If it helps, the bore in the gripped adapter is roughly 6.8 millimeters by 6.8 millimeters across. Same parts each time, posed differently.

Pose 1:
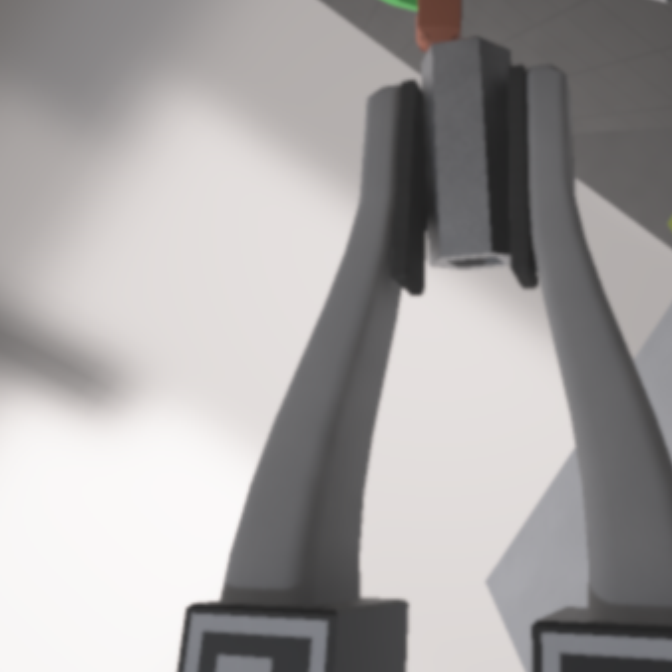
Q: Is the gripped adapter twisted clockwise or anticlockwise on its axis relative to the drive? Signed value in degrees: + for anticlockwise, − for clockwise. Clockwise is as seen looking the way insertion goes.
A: +17
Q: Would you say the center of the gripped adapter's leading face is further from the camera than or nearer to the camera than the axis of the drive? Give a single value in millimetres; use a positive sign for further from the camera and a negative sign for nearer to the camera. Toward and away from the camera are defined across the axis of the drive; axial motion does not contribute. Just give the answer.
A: -0.6
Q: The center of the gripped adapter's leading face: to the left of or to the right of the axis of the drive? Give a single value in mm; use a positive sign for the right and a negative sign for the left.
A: +3.8
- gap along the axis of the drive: 1.6 mm

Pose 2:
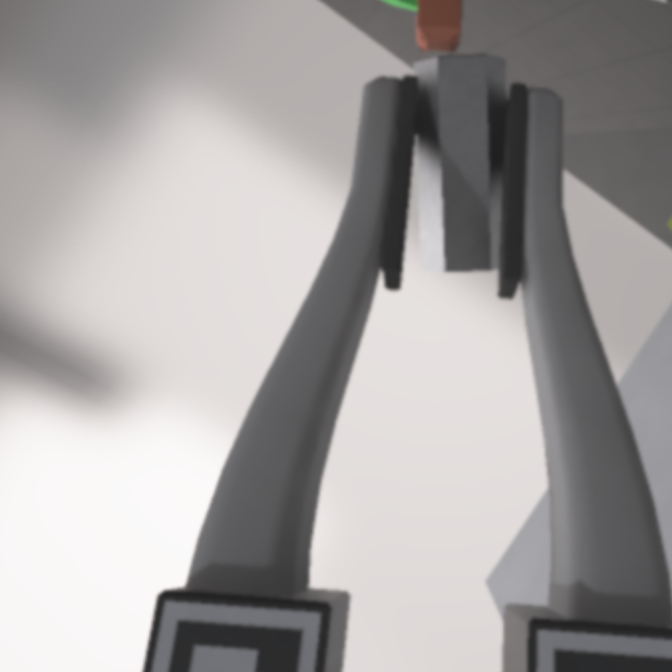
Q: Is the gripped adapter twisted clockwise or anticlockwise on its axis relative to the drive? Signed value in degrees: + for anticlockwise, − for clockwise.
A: 0
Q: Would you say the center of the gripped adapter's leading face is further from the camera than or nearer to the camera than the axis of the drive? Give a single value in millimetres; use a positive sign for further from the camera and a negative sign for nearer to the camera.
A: -0.1
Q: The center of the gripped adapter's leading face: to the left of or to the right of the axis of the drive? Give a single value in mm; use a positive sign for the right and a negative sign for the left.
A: +3.1
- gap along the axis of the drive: 2.0 mm

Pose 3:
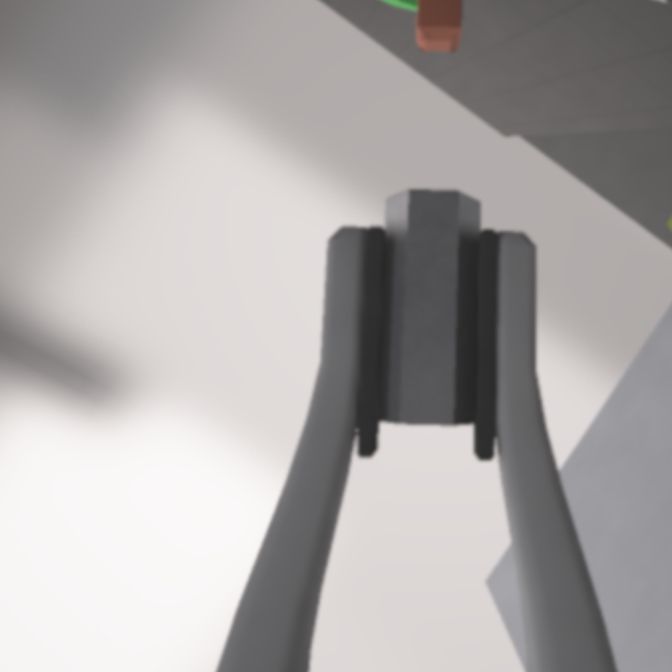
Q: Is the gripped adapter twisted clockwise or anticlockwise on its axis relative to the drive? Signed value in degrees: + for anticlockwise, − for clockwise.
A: 0
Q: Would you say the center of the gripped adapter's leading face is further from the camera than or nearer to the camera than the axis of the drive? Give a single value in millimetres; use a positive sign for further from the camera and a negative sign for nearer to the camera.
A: 0.0
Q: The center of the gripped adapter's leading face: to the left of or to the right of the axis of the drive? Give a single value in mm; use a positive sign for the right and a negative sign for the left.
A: 0.0
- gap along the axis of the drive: 22.7 mm

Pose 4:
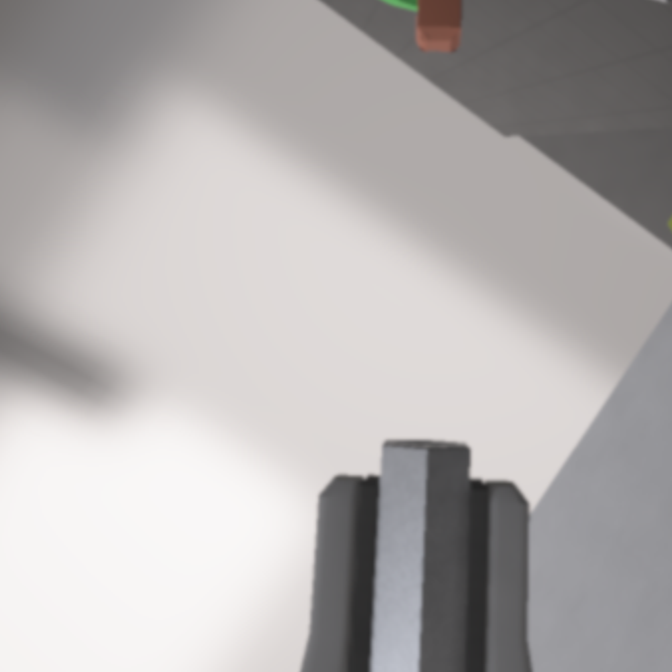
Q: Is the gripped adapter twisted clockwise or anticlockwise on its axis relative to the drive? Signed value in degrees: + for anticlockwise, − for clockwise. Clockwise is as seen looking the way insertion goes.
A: +29
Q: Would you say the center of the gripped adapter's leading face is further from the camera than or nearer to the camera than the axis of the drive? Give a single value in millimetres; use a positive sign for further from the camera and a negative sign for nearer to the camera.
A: +2.3
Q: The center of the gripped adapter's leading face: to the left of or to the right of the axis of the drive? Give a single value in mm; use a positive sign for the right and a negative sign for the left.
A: 0.0
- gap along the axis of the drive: 55.3 mm
